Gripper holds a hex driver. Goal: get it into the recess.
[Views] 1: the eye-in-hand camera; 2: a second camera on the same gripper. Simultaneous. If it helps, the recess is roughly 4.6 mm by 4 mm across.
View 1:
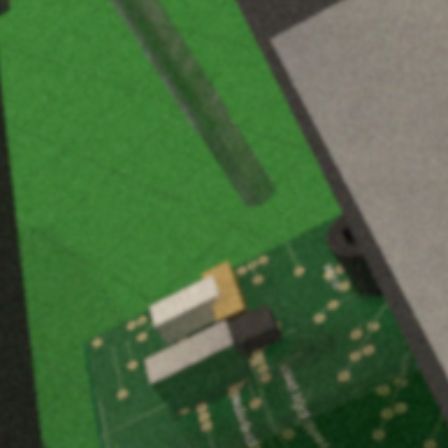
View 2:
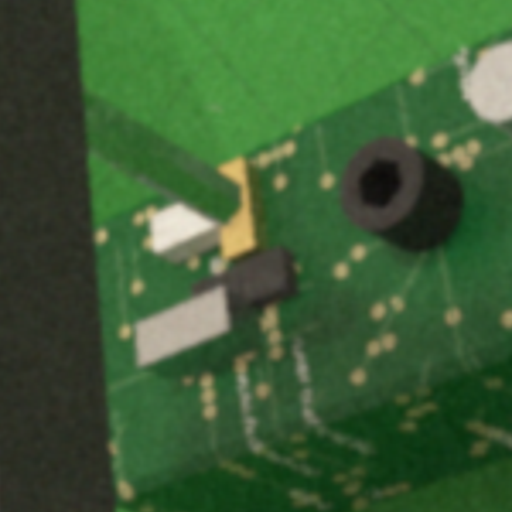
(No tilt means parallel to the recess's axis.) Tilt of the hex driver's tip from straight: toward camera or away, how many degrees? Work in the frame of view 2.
Toward, 3°

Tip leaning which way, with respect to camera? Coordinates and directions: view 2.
Toward the camera.

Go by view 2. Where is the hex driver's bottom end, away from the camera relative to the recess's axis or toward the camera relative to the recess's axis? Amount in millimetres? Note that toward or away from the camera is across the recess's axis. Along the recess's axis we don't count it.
Away, 2.2 mm

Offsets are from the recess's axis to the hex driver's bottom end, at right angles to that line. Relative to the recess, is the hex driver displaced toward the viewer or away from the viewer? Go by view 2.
Away from the viewer

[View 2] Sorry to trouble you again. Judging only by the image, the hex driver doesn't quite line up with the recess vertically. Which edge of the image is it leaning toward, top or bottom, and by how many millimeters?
Bottom, 7.2 mm

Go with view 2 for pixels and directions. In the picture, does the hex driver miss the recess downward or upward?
It misses downward in the picture.

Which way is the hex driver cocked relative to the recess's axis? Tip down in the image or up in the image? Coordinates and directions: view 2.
Down

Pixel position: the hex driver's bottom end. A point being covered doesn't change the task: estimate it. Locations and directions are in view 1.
(260, 196)

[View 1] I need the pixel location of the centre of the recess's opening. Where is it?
(361, 229)

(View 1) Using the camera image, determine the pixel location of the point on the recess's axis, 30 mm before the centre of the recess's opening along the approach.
(223, 7)

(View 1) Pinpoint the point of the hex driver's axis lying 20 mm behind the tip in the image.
(160, 40)

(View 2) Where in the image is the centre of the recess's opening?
(380, 182)

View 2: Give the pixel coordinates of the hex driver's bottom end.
(227, 204)

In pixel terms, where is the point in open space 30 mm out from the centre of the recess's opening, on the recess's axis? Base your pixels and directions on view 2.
(128, 39)

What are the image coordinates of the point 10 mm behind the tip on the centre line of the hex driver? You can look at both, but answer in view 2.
(140, 152)

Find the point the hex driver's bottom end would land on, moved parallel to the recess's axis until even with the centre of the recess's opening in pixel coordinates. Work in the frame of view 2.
(318, 252)

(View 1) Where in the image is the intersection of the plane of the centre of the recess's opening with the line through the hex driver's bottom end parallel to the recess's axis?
(312, 277)

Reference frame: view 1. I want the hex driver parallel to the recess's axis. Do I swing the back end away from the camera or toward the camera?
Toward

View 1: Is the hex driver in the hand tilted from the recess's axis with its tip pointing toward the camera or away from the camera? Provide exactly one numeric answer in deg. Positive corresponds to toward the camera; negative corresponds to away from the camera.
+3
